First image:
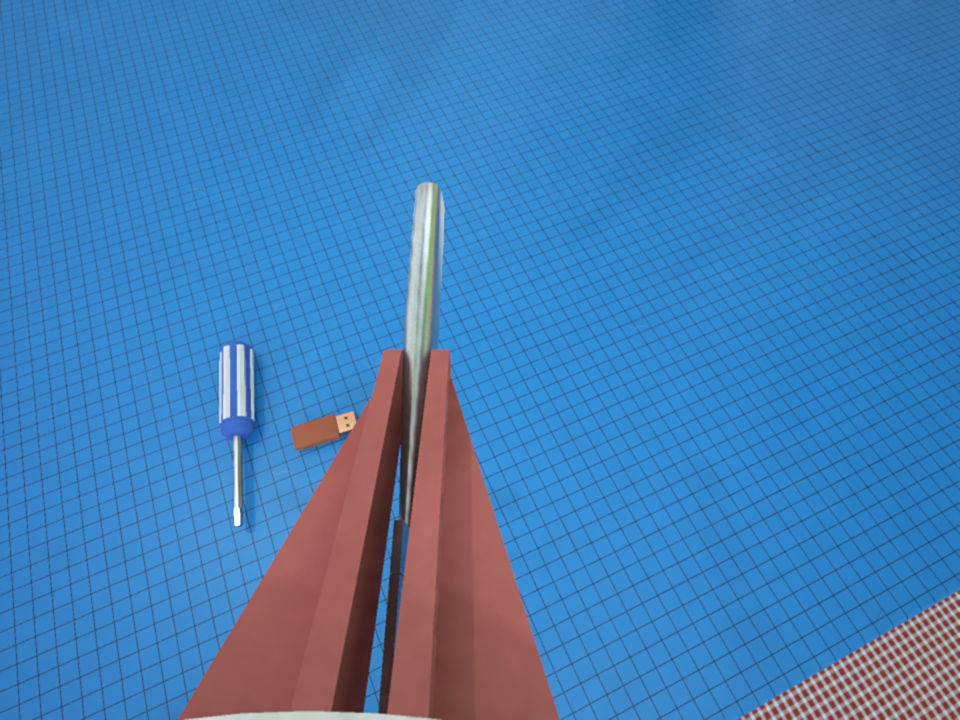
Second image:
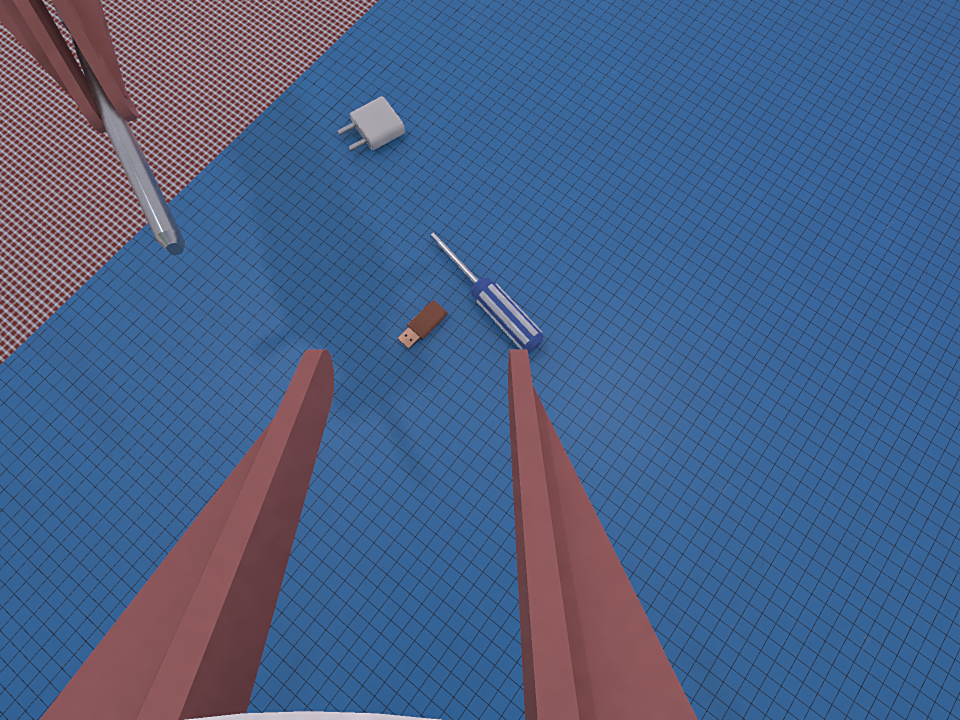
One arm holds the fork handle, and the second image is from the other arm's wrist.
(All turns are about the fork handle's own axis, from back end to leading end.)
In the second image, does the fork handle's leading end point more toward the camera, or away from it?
toward
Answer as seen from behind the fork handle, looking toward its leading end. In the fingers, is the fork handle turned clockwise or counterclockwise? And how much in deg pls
counterclockwise, 5°
